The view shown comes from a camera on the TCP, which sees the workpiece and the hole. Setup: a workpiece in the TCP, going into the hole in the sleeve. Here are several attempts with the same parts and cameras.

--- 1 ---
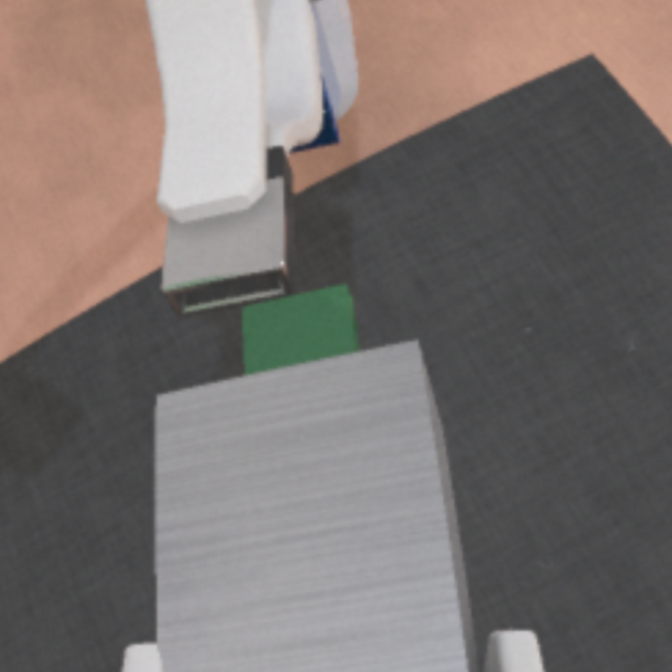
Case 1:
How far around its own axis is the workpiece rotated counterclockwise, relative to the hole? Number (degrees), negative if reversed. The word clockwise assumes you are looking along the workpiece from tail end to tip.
1
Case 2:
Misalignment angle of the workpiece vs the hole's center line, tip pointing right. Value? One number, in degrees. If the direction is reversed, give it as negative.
-3
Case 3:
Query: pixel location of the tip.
(297, 302)
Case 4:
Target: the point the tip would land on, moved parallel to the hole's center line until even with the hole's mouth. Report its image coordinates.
(296, 255)
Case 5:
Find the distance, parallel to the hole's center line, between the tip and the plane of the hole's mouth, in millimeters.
7.6 mm

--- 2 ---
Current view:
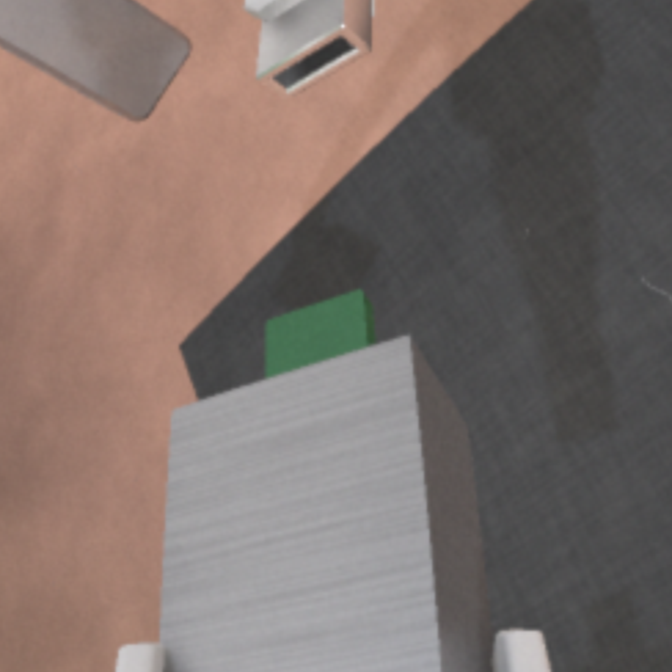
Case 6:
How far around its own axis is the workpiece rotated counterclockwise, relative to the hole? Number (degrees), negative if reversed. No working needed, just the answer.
-16
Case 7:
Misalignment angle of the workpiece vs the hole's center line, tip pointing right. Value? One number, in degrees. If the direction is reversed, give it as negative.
-3
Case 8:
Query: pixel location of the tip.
(318, 311)
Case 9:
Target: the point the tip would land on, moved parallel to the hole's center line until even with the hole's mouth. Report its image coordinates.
(327, 76)
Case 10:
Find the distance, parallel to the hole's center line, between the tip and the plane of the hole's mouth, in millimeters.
40.2 mm
